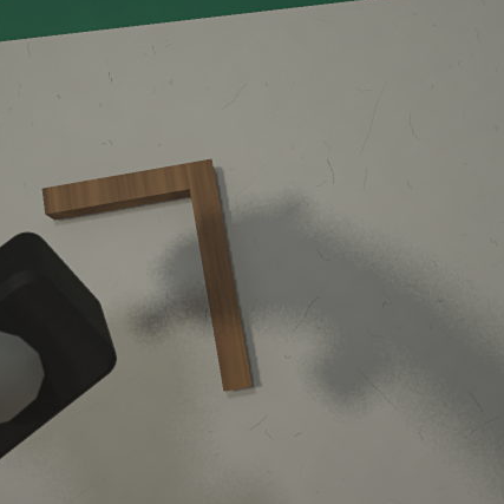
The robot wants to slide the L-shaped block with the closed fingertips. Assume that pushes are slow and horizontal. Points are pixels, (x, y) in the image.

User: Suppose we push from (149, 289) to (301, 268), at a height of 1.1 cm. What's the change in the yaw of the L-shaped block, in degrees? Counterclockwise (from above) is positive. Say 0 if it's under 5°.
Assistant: 36
